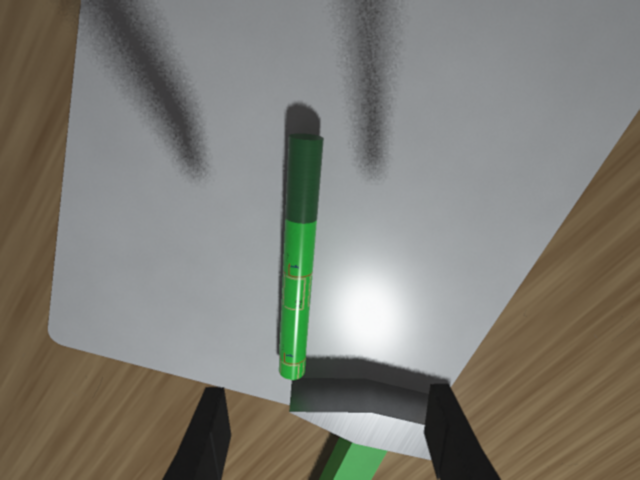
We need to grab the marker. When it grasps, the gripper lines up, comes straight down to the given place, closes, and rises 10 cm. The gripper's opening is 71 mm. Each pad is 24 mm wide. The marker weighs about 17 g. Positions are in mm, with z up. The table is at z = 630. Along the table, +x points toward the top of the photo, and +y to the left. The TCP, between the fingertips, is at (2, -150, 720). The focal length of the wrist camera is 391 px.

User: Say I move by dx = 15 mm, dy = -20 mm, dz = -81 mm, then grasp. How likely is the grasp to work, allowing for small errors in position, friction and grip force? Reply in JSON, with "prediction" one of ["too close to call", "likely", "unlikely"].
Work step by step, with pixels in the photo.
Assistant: Open fingertips: (295, 265) and (429, 263)
Their height above the table: 9 mm
Way in: a finger hits the marker at (295, 291).
Answer: {"prediction": "unlikely"}
